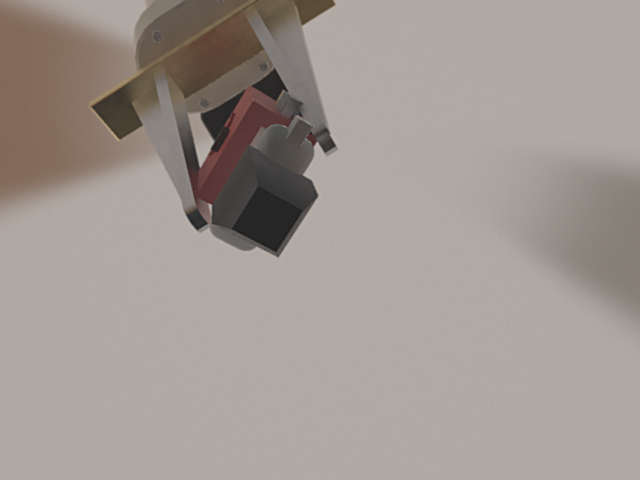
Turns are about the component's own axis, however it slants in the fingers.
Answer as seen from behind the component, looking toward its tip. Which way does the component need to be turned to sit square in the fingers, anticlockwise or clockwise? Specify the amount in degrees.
27° anticlockwise
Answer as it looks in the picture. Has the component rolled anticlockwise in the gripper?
yes
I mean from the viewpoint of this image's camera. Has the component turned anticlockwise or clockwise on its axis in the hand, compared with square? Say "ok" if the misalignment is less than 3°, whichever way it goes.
anticlockwise
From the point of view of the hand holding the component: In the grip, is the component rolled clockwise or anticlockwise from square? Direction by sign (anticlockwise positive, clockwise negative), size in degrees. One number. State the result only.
-27
